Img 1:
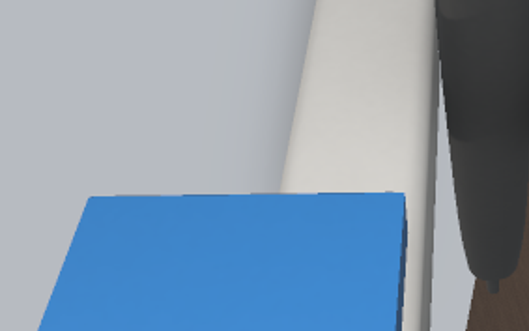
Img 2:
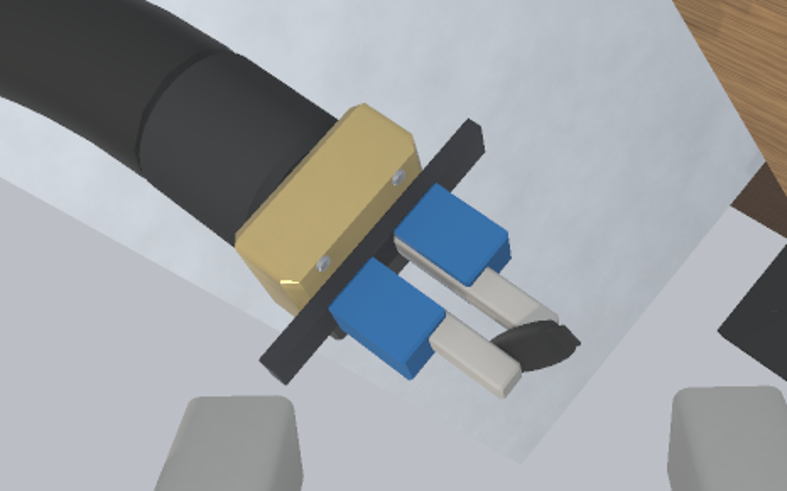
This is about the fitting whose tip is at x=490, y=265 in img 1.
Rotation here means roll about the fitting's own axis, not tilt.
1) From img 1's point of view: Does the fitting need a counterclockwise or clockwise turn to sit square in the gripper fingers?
Clockwise
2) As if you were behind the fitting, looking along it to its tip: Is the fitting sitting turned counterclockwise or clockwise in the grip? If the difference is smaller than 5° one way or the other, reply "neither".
Counterclockwise
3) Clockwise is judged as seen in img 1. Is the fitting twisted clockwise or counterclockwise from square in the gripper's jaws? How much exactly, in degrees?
6° counterclockwise
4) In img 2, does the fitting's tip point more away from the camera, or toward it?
Toward
